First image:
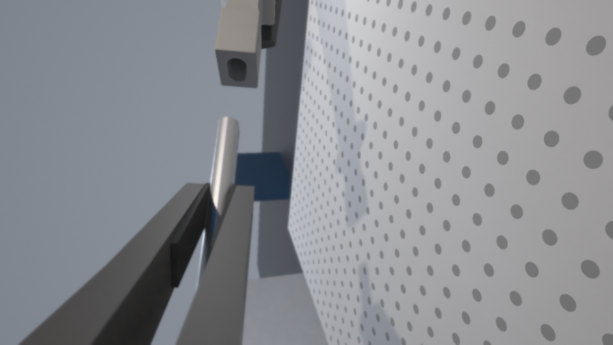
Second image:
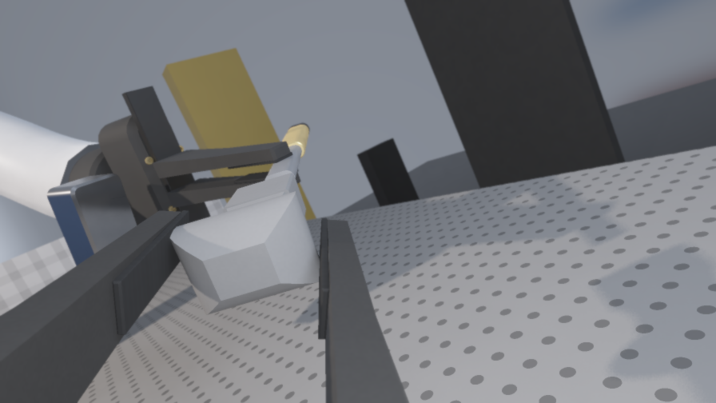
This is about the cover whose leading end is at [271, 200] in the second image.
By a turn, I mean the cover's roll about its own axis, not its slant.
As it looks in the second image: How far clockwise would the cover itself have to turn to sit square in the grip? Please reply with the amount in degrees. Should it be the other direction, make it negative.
21
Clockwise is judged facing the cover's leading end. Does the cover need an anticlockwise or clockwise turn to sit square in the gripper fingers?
Anticlockwise
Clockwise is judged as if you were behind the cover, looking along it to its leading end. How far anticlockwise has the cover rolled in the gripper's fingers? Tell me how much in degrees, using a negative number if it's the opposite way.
21
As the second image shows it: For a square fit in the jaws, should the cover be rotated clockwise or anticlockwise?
Clockwise
